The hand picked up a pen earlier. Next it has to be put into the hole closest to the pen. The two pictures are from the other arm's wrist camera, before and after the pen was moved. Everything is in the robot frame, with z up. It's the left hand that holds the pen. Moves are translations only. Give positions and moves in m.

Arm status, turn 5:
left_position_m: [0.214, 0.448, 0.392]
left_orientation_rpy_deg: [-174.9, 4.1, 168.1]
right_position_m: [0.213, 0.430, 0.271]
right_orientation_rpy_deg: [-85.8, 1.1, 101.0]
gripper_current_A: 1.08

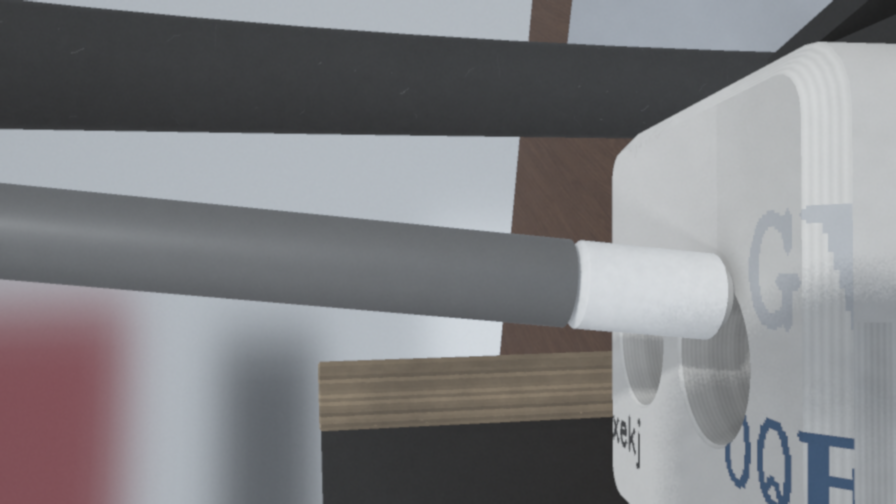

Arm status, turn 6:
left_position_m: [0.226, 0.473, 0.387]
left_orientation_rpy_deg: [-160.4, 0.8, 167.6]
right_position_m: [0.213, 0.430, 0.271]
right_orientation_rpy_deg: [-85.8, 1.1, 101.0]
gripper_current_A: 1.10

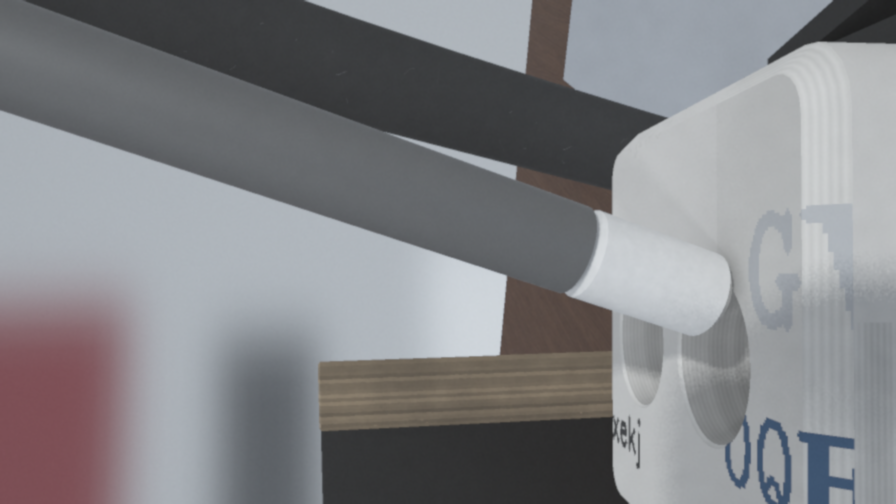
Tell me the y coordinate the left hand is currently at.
0.473 m
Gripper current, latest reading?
1.10 A
